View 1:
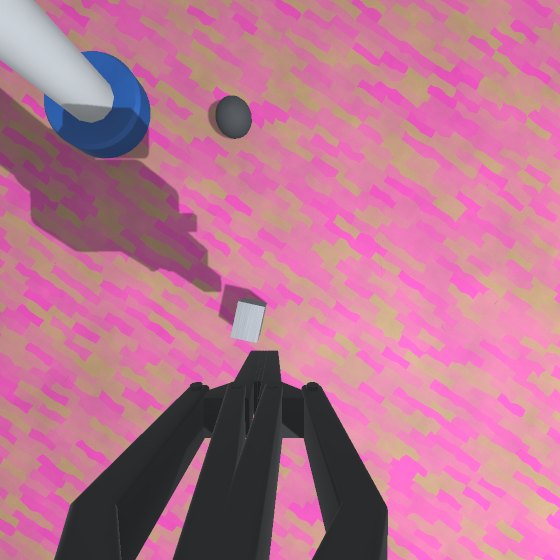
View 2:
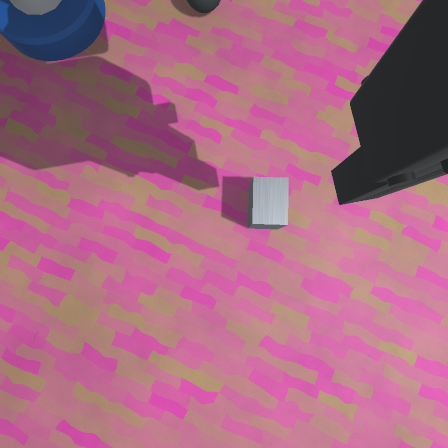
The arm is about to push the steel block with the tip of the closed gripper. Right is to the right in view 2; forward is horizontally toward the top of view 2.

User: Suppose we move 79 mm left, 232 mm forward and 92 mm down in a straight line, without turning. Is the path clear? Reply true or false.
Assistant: false
